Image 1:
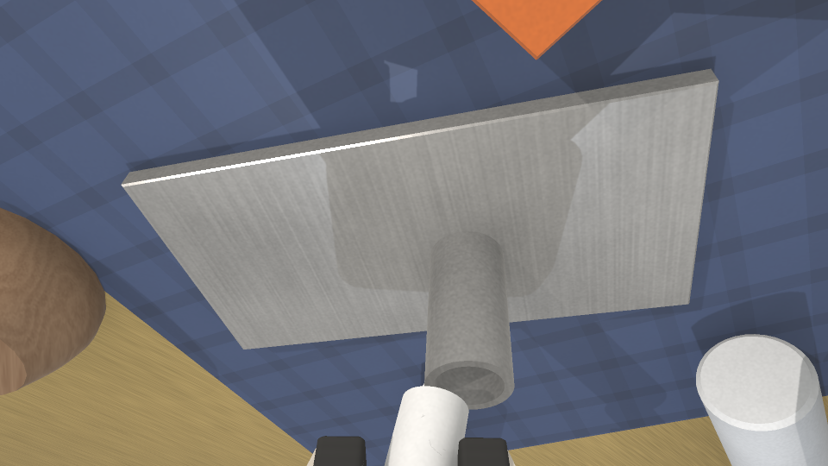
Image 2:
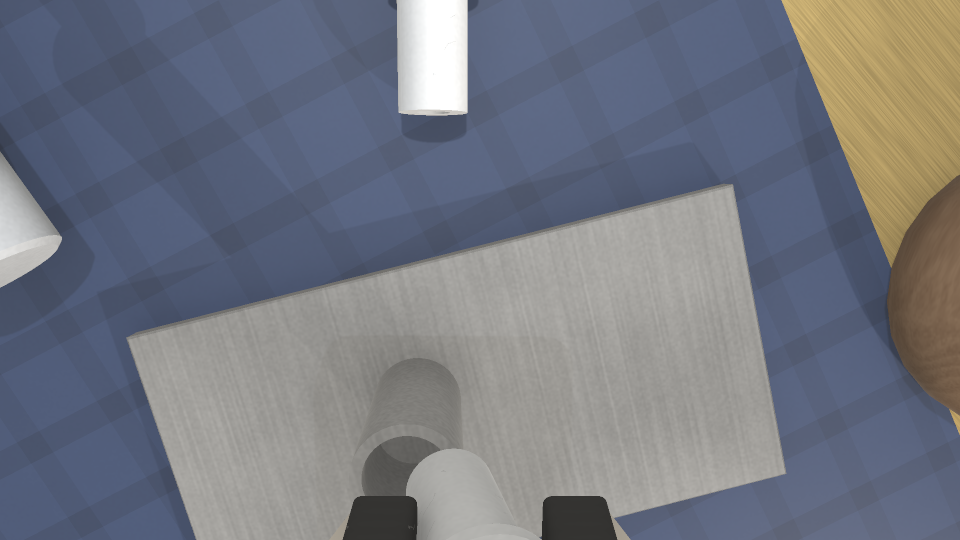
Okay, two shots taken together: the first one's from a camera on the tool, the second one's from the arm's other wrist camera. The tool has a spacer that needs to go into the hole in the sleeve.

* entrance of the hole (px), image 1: (469, 386)
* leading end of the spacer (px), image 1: (435, 405)
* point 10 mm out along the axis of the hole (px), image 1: (470, 437)
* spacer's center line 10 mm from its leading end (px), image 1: (423, 458)
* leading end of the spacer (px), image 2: (449, 490)
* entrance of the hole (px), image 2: (407, 479)
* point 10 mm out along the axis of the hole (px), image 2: (402, 515)
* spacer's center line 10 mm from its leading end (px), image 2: (463, 529)
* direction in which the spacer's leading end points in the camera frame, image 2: [-0.21, -0.16, 0.97]
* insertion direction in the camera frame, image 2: [-0.05, -0.15, 0.99]
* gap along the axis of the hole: 4.1 mm
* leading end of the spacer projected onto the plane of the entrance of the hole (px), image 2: (449, 476)
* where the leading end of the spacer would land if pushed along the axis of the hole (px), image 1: (435, 385)
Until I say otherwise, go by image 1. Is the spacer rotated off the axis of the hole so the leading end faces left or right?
right
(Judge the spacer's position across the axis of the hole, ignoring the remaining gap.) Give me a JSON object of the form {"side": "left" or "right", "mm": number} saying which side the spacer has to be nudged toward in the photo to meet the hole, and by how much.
{"side": "right", "mm": 6.1}
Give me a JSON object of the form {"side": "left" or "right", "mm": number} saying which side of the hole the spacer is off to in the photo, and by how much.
{"side": "left", "mm": 6.1}
